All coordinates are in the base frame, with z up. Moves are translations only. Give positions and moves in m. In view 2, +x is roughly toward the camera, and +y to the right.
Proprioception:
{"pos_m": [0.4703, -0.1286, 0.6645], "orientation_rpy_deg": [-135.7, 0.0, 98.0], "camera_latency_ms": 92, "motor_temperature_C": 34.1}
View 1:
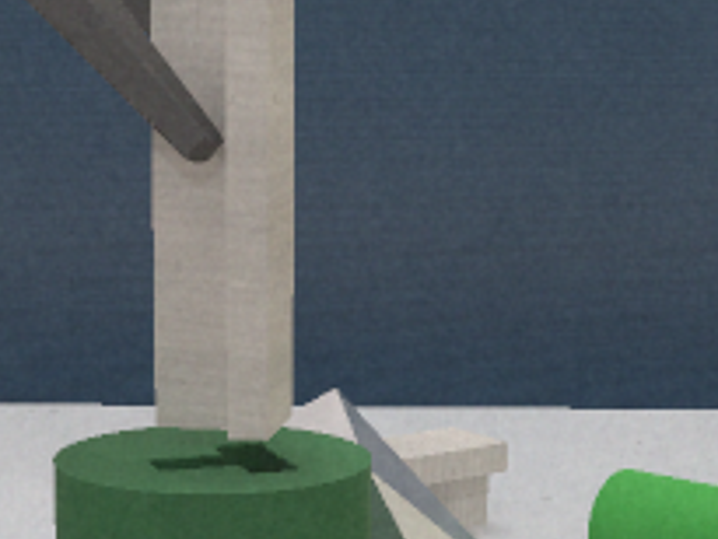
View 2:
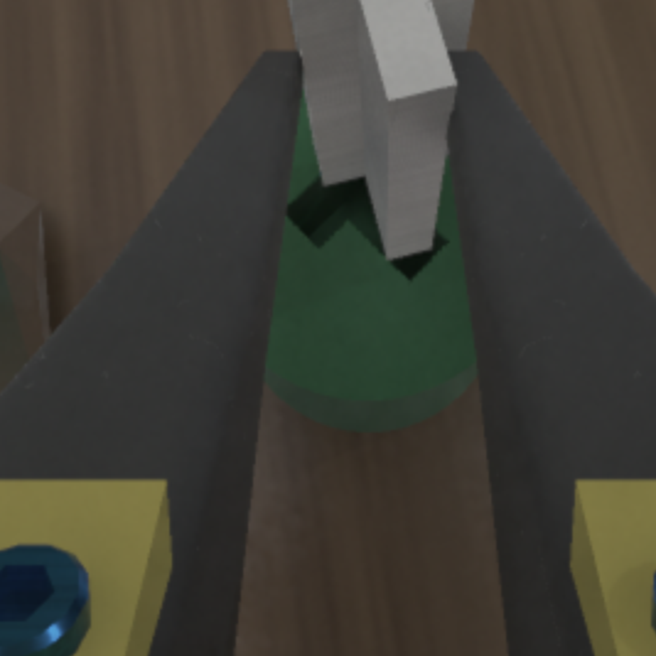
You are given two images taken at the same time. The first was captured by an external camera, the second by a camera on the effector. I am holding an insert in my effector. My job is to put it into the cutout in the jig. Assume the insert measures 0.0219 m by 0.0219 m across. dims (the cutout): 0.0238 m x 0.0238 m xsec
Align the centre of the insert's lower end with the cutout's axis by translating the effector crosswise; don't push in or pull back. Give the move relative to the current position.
[0.0020, -0.0019, 0.0000]
